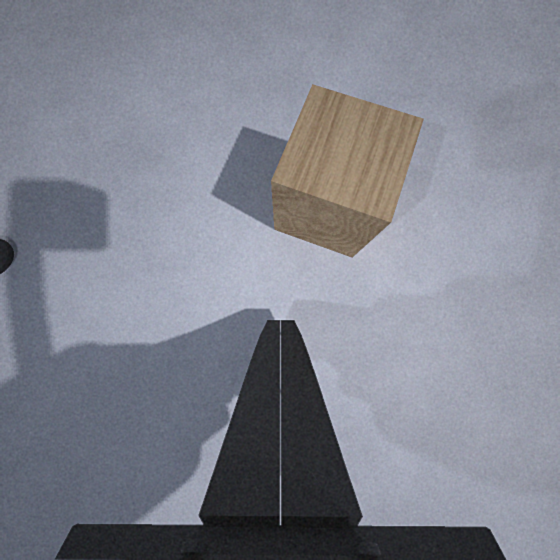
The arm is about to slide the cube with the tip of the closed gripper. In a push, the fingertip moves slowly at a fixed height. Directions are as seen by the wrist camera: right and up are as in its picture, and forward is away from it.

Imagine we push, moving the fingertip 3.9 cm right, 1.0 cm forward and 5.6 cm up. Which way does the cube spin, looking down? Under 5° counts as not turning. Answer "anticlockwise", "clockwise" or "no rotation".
anticlockwise

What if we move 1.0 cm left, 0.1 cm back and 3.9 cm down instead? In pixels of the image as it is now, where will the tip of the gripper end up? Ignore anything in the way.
(260, 405)

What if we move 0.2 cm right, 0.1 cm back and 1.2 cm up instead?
(285, 305)
